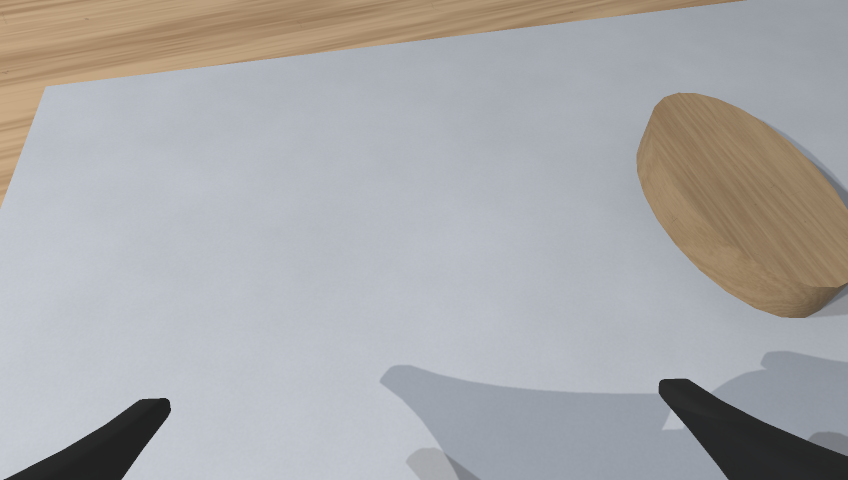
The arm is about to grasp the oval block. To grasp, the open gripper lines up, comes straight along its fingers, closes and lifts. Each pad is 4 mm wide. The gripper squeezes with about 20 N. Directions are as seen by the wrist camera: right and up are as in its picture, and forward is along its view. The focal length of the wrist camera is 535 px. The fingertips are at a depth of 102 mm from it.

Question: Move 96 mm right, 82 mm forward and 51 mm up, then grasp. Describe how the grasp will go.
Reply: It's held firmly, and lifts cleanly.

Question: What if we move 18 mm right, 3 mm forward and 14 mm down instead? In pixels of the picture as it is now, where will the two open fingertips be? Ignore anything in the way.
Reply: (270, 472) and (741, 452)

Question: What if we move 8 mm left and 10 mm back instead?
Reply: (93, 424) and (636, 403)

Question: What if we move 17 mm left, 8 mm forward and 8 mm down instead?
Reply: (106, 433) and (560, 415)
